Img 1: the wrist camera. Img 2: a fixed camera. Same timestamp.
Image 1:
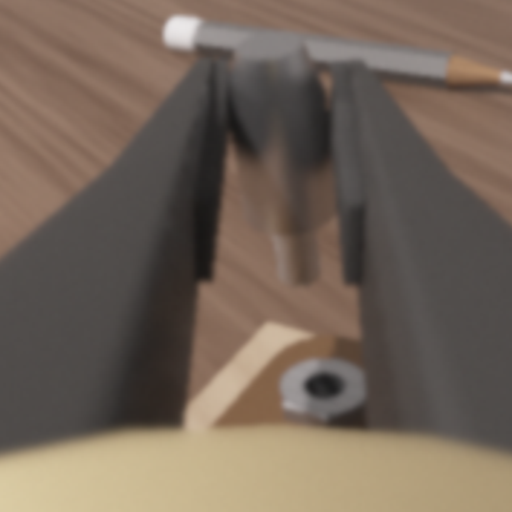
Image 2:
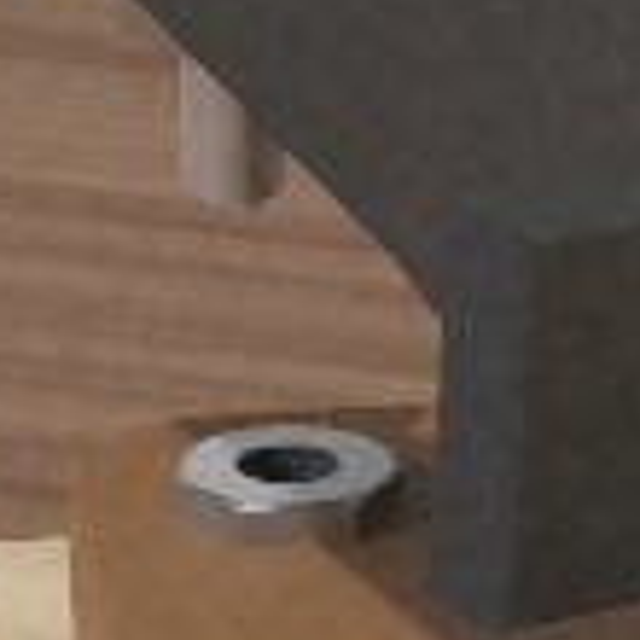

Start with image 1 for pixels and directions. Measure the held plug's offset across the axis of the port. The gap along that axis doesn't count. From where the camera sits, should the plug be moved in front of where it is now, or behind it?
in front
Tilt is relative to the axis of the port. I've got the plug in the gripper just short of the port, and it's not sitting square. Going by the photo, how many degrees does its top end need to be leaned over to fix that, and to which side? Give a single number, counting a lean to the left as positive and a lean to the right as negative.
-4°
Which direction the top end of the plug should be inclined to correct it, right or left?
It should be inclined to the right.
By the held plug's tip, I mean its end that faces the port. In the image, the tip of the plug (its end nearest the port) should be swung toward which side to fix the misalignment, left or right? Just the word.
left
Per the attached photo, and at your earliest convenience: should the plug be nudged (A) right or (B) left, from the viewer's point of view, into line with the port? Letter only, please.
A
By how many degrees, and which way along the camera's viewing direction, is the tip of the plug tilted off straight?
5° away from the camera
